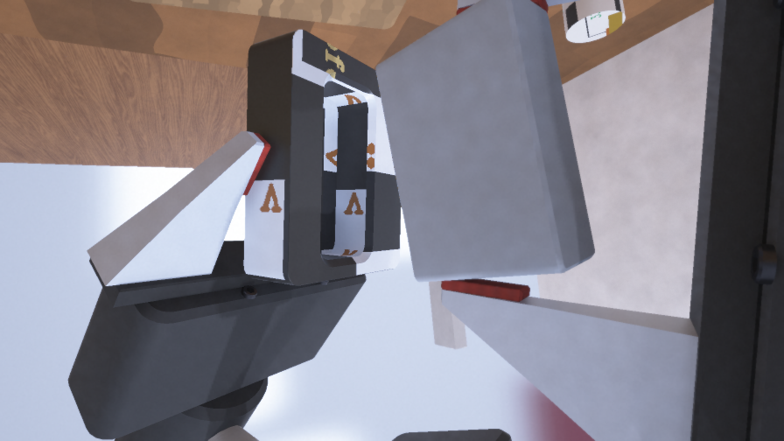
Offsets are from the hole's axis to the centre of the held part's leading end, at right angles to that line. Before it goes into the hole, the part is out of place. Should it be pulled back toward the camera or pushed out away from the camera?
Pushed out
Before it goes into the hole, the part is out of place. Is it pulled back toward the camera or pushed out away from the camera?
Pulled back
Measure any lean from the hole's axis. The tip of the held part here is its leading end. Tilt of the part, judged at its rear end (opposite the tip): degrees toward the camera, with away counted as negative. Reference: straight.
10°
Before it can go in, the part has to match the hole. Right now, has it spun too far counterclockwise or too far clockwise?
counterclockwise
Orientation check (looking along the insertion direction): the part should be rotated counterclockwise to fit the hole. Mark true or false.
False
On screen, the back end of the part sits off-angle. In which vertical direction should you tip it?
Down
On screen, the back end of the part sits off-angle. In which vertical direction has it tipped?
Up
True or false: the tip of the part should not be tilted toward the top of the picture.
False
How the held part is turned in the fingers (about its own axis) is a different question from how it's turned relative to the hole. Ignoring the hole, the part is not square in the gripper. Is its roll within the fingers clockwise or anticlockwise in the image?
Anticlockwise
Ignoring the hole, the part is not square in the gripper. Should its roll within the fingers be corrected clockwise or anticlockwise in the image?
Clockwise
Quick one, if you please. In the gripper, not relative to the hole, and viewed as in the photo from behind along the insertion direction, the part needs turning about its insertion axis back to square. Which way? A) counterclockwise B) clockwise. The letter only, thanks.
B
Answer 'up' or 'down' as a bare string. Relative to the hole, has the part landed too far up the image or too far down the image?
down
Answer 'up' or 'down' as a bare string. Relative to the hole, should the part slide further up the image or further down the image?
up
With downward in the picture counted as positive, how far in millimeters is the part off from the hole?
+0.6 mm
